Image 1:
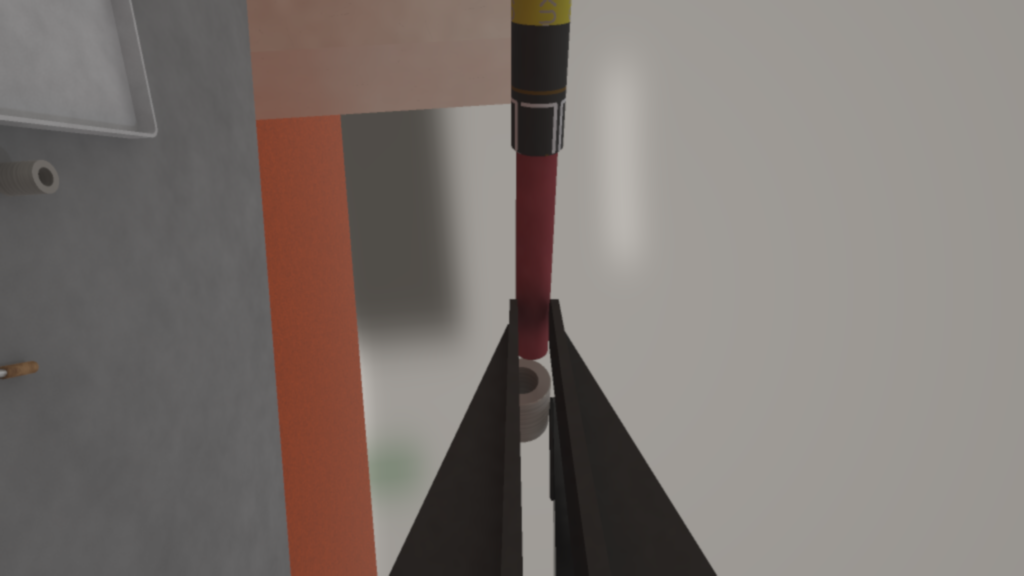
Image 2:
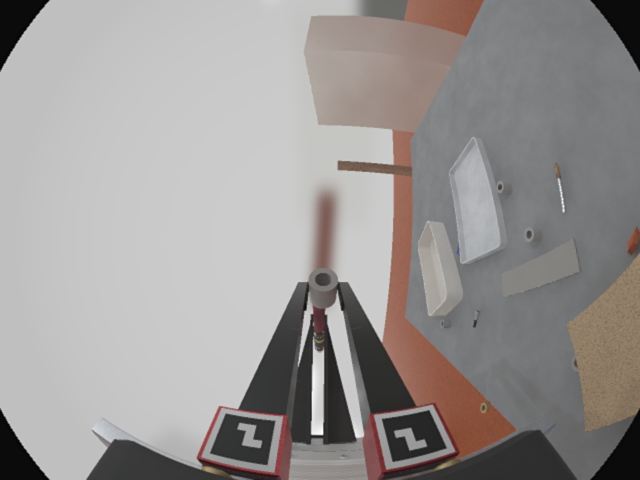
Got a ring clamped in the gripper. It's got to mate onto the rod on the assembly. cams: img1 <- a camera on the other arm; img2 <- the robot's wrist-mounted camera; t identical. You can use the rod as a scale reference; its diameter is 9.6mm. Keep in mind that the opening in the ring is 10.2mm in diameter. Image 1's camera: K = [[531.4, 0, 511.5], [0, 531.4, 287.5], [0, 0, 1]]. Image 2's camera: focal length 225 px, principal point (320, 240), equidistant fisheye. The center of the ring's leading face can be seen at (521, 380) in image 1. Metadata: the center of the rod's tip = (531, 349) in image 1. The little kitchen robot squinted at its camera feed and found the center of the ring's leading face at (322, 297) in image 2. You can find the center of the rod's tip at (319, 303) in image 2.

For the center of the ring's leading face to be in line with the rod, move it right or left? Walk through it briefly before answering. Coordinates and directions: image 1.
Leading end at (521, 380), rod at (531, 349)
Gap along the axis ≈ 11.9 mm
Pushed straight on, it lands at (522, 350)
Its miss has a component of 9.1 px left
Scale that way ≈ 3.44 px/mm
Offset = 9.1 / 3.44 = 2.6 mm
So: right
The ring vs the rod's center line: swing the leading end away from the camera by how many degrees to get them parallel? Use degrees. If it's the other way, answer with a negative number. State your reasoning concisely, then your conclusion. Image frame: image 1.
Leading end at (521, 380)
20 mm back along its center line: (521, 418)
If it were straight, that would be at (521, 424)
The difference has a component of 6.1 px away from the camera
At about 2.39 px/mm, that's 6.1 / 2.39 = 2.6 mm
Its rear end leans asin(2.6 / 20) = 7° that way, so its leading end points towards the camera
So: +7
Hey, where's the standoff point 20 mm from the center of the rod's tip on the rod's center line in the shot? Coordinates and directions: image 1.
(530, 397)
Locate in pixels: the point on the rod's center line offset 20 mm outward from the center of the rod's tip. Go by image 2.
(318, 290)
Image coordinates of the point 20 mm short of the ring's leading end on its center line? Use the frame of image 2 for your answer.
(323, 279)
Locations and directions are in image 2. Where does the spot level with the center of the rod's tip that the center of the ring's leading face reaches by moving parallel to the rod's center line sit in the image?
(322, 304)
